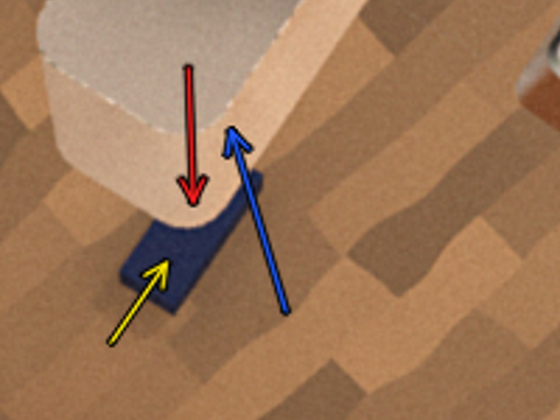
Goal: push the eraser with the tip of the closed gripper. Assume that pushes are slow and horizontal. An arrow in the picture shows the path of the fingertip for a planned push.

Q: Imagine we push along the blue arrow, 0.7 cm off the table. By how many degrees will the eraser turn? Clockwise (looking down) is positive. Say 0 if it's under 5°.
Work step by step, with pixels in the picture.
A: The push goes from [285, 311] to [231, 130].
In the picture, it goes mostly up.
The center of mass is at [191, 228].
The push's line passes right of the center of mass.
Pushing up, right of the center of mass, turns it counterclockwise.
Answer: -32
